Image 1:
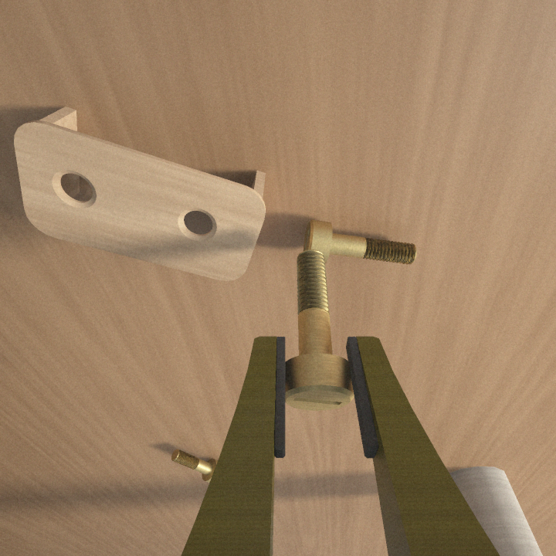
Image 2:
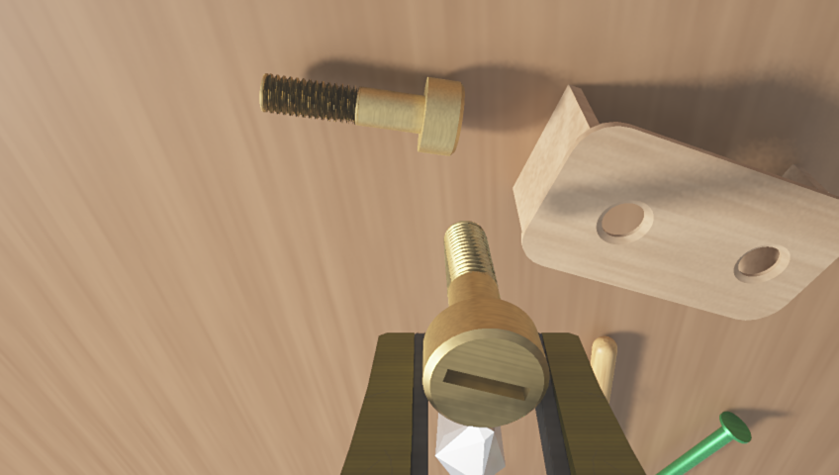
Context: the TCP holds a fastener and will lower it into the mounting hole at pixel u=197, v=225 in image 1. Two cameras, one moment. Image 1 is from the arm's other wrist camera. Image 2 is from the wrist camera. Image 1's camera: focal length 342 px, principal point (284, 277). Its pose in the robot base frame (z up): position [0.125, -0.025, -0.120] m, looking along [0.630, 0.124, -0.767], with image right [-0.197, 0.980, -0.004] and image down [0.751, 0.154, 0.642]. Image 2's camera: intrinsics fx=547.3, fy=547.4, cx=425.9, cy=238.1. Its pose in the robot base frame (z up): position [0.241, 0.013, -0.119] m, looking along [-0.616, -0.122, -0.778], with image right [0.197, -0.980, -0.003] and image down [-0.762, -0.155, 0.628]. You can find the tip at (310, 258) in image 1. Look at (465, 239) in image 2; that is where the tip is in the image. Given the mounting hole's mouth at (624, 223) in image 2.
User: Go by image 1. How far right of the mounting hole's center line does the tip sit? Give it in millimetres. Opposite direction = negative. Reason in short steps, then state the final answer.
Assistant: Tip at (310, 258), mounting hole at (197, 225)
Gap along the axis ≈ 10.5 mm
Pushed straight in, it lands at (308, 237)
Its miss has a component of 111.9 px right
Scale that way ≈ 3.34 px/mm
Offset = 111.9 / 3.34 = 33.5 mm
So: 33.5

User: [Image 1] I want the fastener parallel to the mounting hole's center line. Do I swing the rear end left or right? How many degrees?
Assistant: Left, 2 deg

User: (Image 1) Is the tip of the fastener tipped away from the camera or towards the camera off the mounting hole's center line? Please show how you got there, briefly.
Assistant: If it were straight, the fastener would be seen about 37° from end-on
It's seen about 50° from end-on
Its rear end leans 50 - 37 = 13° away from the camera, so its tip points towards the camera
So: Towards

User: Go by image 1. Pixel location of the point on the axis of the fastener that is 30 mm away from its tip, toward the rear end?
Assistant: (315, 358)

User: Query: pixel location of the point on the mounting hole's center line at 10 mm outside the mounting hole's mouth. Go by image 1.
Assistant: (190, 244)

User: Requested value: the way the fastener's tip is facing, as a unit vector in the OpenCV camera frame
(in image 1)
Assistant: [0.01, -0.80, 0.60]

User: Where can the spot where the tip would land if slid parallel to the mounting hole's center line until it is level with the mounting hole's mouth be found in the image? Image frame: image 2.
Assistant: (462, 205)

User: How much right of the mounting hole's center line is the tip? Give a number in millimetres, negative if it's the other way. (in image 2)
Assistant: -29.8

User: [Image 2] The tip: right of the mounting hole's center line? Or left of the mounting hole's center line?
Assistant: Left

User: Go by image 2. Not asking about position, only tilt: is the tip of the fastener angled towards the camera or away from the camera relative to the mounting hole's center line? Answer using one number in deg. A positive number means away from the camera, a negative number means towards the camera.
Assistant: 12
